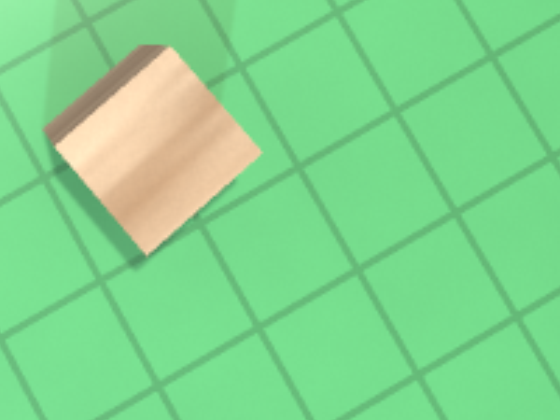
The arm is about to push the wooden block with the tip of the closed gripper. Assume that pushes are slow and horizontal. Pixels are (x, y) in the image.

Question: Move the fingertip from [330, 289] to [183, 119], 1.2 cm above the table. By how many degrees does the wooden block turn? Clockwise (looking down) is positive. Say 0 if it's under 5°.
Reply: -42
